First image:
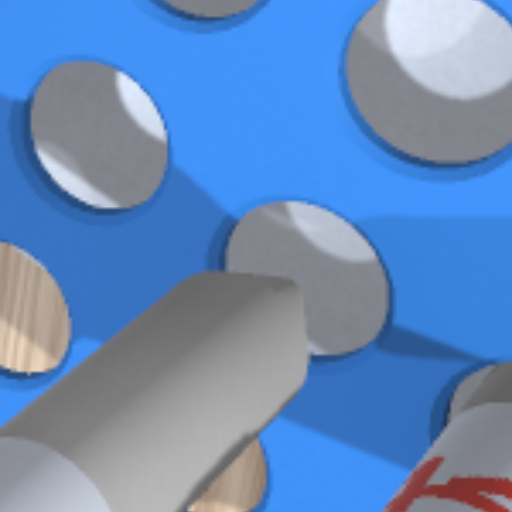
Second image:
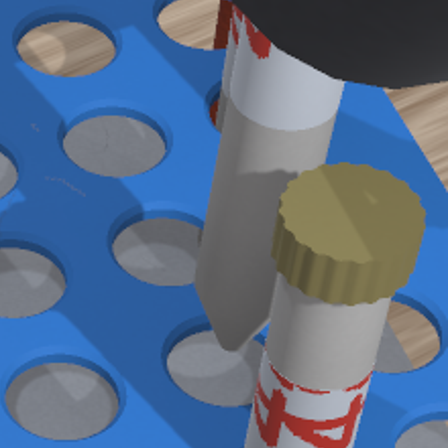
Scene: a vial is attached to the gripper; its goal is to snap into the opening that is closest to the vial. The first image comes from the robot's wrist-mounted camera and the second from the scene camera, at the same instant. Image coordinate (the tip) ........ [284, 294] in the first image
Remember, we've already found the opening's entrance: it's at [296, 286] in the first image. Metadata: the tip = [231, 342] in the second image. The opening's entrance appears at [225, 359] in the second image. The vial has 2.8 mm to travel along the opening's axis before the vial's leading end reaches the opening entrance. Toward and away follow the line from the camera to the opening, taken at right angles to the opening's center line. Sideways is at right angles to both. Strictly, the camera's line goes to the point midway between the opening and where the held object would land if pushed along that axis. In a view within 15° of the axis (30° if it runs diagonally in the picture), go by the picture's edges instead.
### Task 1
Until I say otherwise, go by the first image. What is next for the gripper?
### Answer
It's lined up and straight, so slide it straight in.
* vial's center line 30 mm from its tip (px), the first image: [111, 453]
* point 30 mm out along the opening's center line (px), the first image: [124, 446]
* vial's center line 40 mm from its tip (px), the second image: [283, 97]
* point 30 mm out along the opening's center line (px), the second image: [256, 184]
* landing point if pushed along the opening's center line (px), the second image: [228, 358]
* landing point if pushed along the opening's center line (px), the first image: [298, 281]
